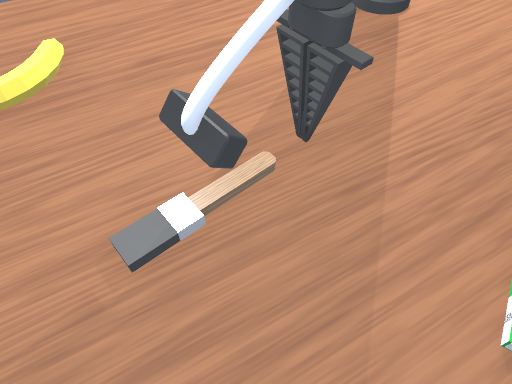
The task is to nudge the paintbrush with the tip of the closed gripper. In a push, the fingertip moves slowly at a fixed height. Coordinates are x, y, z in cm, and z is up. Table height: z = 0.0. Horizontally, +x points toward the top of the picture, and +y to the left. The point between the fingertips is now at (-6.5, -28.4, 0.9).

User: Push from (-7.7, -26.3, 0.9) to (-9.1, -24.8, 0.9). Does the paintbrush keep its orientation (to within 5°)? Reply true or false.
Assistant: true
